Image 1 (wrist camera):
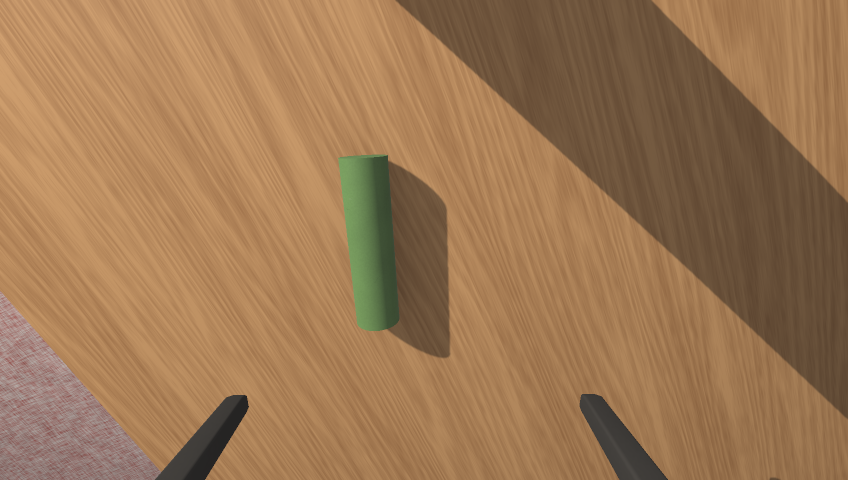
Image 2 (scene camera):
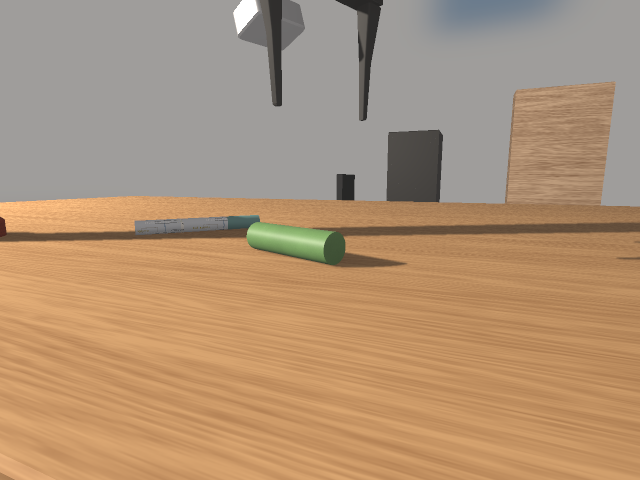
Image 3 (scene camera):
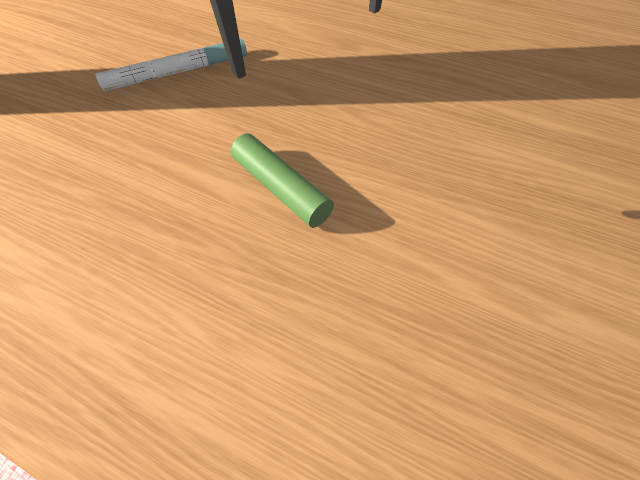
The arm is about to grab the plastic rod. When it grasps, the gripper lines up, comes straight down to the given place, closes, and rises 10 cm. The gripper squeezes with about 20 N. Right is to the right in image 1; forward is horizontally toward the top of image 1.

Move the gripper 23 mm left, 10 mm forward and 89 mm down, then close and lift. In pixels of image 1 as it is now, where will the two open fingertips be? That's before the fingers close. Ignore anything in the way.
[284, 252] and [458, 252]

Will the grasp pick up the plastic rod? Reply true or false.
false
